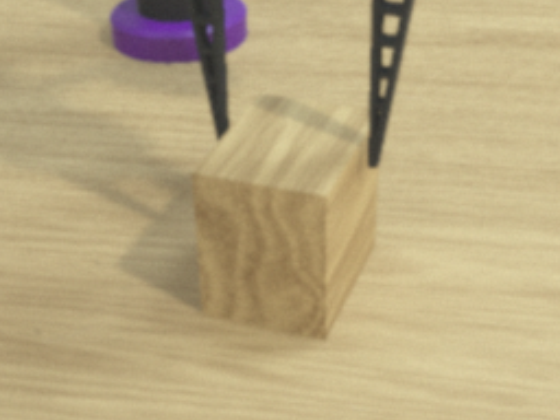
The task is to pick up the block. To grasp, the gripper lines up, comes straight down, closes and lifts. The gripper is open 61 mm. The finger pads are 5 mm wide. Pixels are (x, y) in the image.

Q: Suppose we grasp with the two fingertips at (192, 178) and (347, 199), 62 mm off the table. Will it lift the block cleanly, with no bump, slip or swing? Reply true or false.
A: true
